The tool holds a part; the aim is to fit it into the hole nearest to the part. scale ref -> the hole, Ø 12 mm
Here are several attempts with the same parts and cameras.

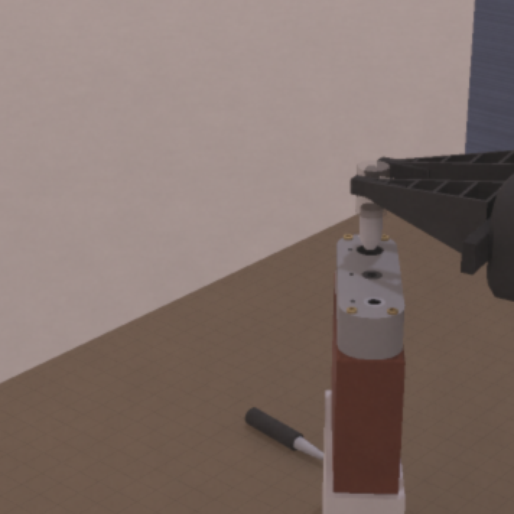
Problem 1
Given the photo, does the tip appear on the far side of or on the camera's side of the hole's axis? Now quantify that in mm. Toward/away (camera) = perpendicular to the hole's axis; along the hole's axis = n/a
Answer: 0.0 mm
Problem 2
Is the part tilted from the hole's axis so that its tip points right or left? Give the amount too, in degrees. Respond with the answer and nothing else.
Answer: 0°

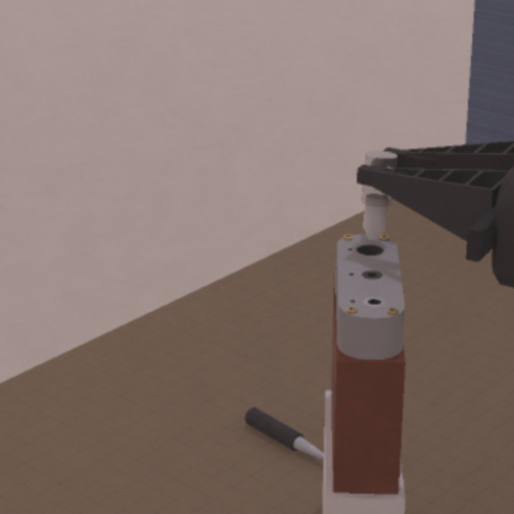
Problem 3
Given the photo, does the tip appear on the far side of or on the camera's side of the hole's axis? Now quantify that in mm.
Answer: far side, 7.2 mm
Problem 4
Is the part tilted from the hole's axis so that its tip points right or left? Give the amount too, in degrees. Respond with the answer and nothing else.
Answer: left, 3°

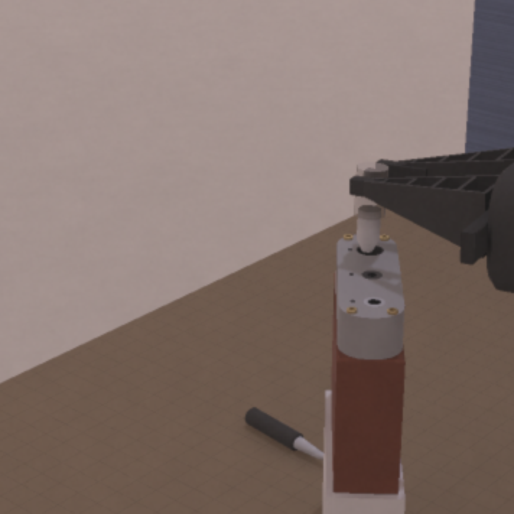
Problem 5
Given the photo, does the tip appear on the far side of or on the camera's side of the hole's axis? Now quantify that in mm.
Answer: camera's side, 1.3 mm
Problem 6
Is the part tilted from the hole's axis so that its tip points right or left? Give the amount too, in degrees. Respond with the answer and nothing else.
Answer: left, 2°
